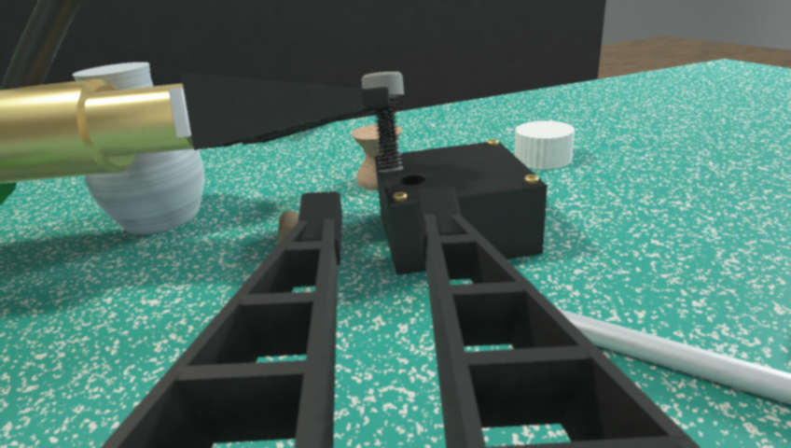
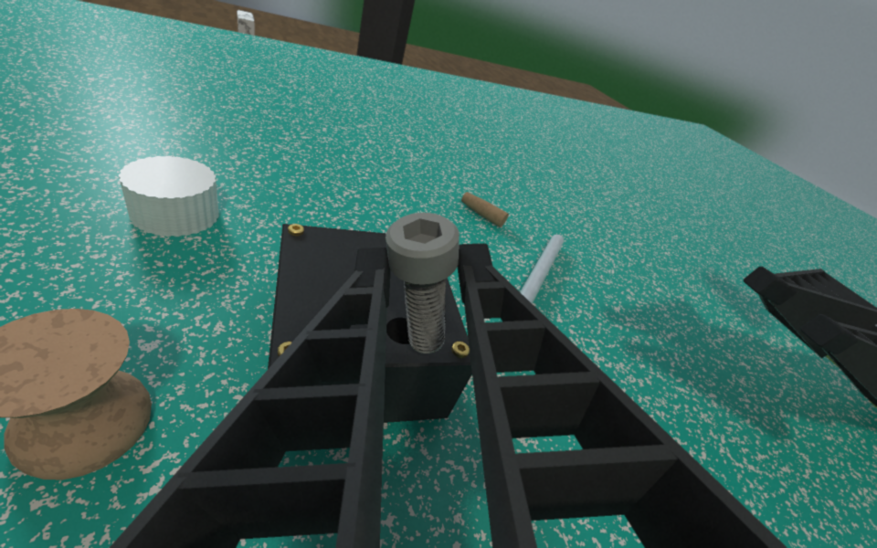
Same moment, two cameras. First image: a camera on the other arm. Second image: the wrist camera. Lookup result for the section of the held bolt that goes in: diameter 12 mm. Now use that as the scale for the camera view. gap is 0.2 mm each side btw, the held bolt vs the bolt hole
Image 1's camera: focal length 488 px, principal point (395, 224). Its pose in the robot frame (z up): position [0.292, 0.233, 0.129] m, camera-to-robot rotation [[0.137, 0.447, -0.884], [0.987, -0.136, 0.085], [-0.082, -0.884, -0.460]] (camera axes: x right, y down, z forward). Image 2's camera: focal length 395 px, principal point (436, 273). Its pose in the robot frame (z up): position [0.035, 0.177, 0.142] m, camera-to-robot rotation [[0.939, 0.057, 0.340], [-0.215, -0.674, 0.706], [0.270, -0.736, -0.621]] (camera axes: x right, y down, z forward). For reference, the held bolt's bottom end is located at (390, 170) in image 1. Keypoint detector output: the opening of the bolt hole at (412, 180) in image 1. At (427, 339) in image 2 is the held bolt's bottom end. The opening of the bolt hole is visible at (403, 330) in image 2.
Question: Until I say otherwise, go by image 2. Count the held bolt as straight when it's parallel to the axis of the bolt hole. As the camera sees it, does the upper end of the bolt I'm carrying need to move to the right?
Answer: Yes

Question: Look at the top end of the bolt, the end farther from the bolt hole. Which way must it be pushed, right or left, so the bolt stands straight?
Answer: Right

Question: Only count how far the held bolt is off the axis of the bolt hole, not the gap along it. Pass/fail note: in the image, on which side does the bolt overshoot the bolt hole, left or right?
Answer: Right

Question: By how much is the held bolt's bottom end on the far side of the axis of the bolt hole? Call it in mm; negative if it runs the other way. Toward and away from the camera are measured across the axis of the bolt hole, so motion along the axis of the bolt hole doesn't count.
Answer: -7.6

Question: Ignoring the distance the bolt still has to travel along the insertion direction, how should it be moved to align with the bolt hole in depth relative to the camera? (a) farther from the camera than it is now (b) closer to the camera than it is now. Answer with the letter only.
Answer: a

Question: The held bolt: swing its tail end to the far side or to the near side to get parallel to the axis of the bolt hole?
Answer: far side

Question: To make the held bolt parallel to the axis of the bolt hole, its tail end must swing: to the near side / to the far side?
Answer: far side
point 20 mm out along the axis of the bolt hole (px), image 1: (409, 140)
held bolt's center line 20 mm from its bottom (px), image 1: (386, 127)
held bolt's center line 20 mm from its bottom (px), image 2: (425, 296)
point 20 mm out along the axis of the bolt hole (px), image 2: (416, 290)
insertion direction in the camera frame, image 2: [-0.27, 0.74, 0.62]
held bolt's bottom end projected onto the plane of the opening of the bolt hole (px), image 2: (420, 355)
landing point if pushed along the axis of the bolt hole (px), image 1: (392, 186)

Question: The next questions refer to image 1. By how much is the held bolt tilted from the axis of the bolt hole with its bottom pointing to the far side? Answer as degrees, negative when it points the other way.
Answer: -16

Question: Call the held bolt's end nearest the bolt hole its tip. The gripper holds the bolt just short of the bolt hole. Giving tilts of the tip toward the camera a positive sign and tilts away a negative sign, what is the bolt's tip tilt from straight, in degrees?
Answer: +16°
